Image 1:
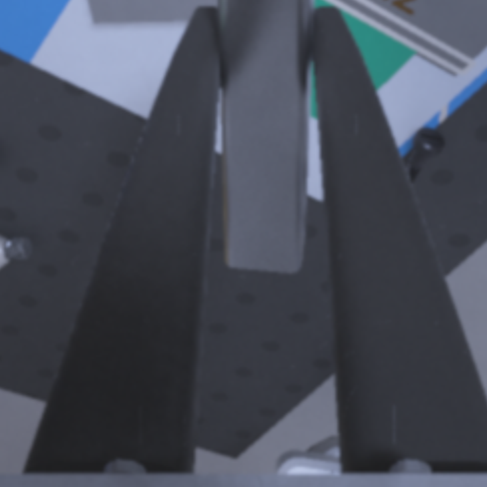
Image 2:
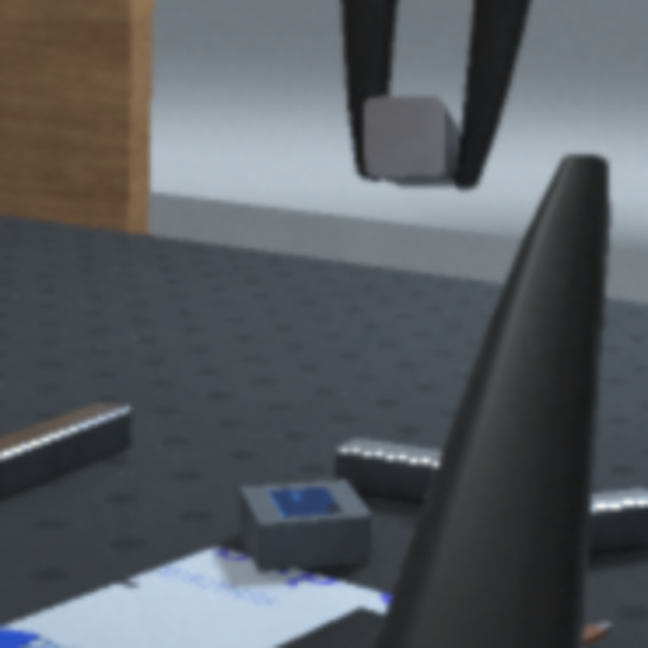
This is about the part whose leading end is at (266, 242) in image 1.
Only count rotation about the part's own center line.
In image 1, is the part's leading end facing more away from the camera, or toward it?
Away
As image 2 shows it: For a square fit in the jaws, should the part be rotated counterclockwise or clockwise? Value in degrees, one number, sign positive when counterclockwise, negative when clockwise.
-7.2
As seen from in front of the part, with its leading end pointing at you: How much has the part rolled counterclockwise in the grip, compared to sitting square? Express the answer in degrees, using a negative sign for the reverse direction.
7.2
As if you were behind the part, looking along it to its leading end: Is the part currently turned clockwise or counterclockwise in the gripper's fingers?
Clockwise
